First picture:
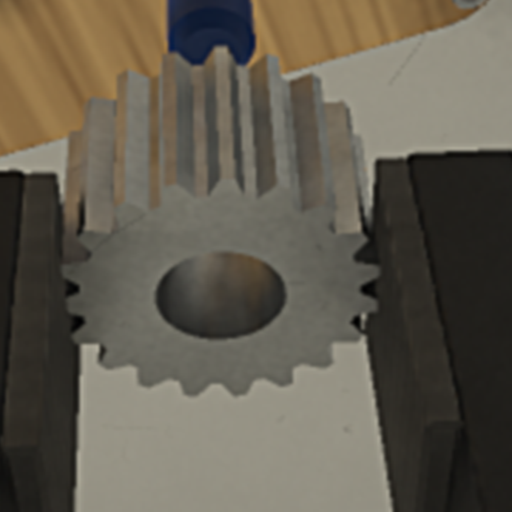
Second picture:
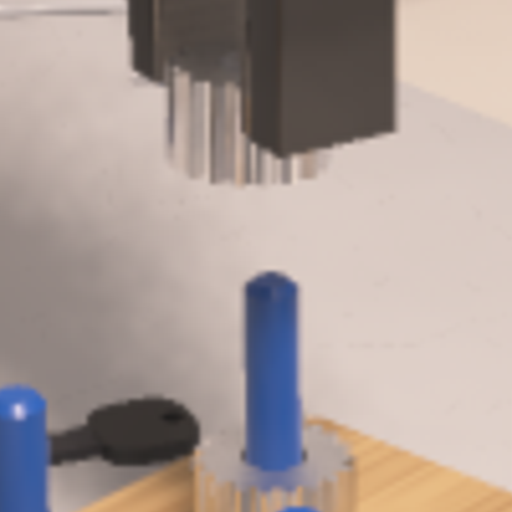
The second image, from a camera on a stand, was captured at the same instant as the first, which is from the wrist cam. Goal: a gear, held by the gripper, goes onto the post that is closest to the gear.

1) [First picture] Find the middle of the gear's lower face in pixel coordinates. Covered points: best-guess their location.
(215, 165)
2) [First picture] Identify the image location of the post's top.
(212, 52)
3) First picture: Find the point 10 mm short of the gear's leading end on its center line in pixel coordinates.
(219, 251)
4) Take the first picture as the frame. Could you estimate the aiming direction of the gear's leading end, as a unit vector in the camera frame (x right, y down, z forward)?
[-0.08, -0.72, 0.69]
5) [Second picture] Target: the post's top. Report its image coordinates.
(271, 279)
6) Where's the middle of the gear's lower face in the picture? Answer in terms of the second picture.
(249, 157)
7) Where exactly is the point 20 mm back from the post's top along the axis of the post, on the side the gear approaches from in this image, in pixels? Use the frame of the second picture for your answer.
(269, 155)
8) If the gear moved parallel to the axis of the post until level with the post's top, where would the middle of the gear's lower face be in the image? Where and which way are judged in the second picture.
(252, 285)
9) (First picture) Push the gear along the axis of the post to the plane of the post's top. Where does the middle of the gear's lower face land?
(207, 22)
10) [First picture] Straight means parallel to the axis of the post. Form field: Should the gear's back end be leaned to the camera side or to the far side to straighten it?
The back end should be leaned 2° to the camera side.
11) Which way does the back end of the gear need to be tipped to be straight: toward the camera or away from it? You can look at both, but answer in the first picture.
The back end needs to be tipped toward the camera.
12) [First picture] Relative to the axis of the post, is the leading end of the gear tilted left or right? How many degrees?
1 deg right
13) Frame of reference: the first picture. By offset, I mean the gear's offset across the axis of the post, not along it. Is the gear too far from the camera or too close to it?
Too close to the camera, by 3.5 mm.
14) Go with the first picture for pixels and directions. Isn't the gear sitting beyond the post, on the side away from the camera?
No
